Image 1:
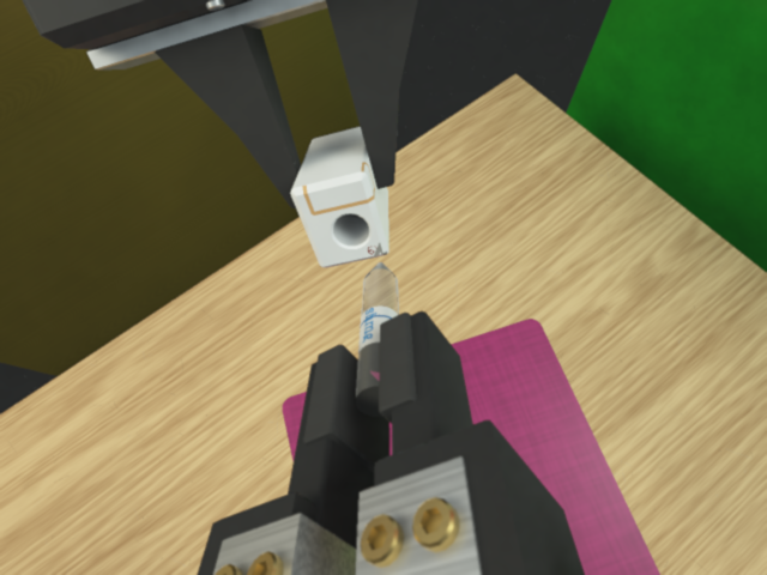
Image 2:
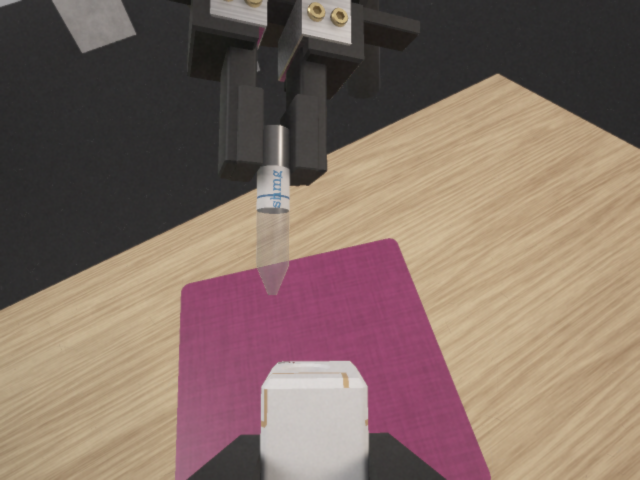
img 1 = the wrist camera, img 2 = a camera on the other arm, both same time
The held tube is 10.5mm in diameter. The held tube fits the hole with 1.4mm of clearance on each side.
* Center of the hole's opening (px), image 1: x=351, y=231
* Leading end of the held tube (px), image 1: x=380, y=265
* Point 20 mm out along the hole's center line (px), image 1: x=347, y=262
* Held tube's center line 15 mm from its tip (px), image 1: x=380, y=294
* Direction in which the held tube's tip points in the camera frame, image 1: [0.00, -0.59, 0.80]
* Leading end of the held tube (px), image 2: x=272, y=295
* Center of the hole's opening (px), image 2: x=305, y=367
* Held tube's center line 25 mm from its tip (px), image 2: x=273, y=216
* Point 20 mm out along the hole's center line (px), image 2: x=305, y=300
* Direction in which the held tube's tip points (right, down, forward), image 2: [0.01, 0.99, -0.14]
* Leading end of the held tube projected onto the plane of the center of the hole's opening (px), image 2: x=271, y=366
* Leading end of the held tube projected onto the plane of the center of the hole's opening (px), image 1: x=381, y=232

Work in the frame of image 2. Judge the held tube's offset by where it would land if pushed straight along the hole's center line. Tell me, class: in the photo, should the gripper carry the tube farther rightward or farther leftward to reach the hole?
It should carry it farther rightward.

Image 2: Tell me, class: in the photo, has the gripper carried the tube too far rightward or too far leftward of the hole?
It has carried it too far leftward.

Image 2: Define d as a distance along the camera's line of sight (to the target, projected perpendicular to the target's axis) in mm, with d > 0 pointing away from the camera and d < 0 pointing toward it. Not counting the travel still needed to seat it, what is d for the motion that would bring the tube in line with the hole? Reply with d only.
-4

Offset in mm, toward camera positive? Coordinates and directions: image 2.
-4 mm
